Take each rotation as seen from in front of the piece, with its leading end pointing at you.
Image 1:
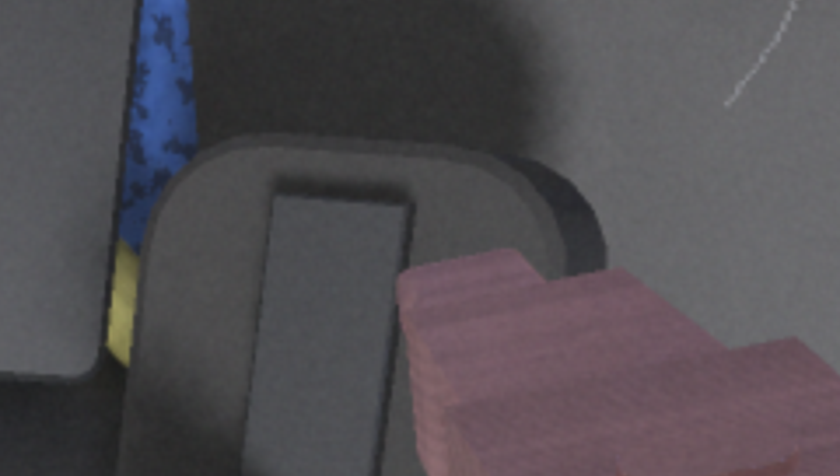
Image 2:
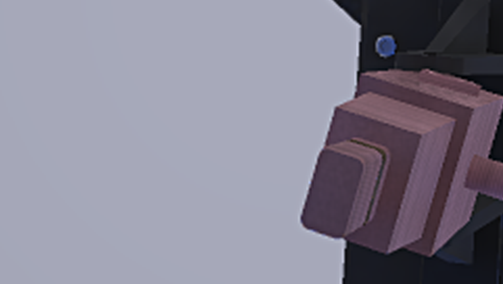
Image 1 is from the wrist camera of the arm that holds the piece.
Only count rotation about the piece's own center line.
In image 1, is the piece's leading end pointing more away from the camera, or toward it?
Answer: Away
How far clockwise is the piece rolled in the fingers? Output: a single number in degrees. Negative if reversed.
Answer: 13
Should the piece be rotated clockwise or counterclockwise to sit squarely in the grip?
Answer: Counterclockwise
